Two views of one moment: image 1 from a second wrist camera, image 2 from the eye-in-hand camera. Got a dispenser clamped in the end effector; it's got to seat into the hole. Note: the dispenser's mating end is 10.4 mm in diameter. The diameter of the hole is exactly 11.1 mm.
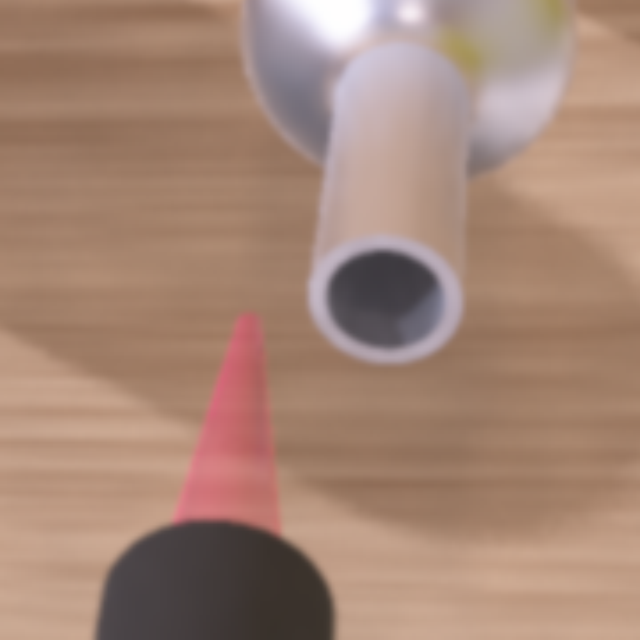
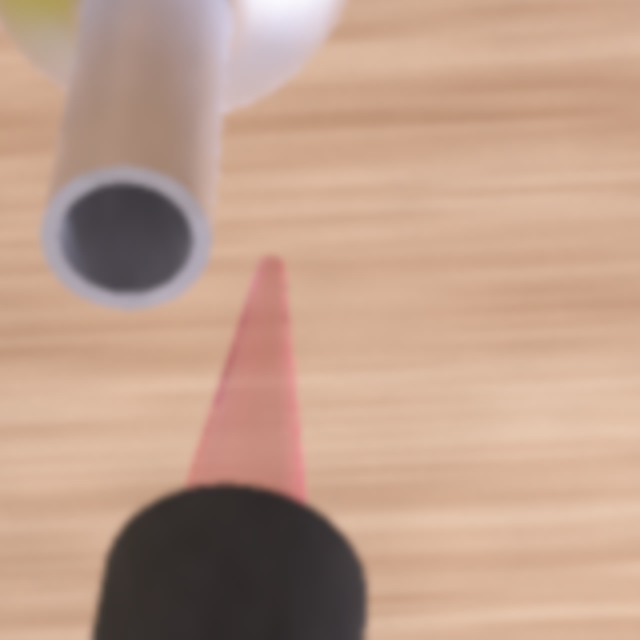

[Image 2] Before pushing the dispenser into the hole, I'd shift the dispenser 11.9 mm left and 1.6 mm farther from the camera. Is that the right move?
No. Tilt the dispenser's rear end 2° right, pivoting on its leading end. Then make that move, and guide it straight in.
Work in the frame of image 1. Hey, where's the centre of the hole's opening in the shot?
(385, 299)
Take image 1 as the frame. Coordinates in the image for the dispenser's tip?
(249, 322)
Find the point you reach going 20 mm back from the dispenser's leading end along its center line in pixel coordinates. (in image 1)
(233, 473)
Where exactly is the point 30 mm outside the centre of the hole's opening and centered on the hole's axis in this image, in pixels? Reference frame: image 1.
(365, 531)
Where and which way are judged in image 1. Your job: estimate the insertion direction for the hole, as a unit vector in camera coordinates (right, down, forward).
[0.11, -0.38, 0.92]
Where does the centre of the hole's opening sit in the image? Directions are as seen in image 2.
(126, 238)
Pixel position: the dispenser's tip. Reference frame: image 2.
(271, 265)
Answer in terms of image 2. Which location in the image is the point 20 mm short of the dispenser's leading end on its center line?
(252, 433)
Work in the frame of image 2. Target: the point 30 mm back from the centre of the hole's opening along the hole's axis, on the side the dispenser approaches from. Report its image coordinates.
(90, 495)
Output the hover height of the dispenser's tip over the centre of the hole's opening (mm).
3.9
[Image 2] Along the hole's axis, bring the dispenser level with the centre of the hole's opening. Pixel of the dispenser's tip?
(272, 235)
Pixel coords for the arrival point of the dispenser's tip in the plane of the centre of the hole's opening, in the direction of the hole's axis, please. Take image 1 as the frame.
(254, 296)
